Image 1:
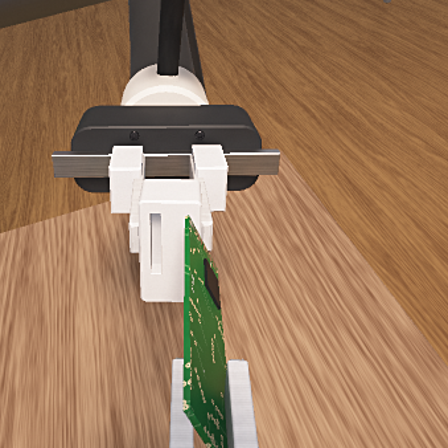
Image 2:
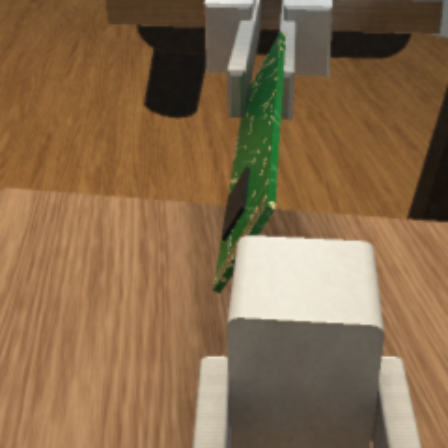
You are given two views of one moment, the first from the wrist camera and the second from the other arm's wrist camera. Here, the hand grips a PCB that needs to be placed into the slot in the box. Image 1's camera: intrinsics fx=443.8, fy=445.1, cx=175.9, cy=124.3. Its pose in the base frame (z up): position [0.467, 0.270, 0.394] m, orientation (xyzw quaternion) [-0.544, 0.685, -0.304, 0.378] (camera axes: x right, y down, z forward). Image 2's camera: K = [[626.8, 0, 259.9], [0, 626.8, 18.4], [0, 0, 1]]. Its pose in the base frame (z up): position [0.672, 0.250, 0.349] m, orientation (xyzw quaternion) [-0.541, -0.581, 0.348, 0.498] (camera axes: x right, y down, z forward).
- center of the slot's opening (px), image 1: (155, 244)
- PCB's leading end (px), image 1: (201, 242)
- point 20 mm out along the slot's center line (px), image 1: (151, 283)
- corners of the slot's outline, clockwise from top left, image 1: (150, 213), (160, 213), (161, 274), (151, 273)
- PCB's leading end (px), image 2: (242, 252)
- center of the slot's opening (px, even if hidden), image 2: (331, 313)
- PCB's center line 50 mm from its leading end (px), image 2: (260, 101)
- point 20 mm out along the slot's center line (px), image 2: (327, 229)
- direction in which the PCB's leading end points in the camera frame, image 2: [-0.06, 0.44, -0.90]
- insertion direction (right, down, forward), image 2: [-0.06, 0.44, -0.90]
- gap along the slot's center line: 6.9 mm
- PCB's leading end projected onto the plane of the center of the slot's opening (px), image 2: (239, 283)
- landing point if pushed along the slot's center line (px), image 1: (200, 231)

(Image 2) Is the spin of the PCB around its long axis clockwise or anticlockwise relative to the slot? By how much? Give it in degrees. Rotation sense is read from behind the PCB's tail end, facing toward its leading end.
anticlockwise, 25.4°

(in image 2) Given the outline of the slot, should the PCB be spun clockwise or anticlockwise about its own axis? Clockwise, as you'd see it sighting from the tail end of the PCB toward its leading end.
clockwise

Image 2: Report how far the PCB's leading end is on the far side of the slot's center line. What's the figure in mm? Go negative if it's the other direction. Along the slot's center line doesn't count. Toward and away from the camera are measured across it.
-6.2

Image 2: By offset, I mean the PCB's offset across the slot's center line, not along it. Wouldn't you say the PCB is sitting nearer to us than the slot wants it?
Yes

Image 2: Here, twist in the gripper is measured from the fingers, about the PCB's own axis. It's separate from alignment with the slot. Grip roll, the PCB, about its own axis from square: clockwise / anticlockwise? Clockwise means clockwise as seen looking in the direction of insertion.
anticlockwise

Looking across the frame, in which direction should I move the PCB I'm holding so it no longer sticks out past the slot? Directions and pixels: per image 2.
To the right.

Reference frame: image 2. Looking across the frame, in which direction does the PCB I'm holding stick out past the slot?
To the left.
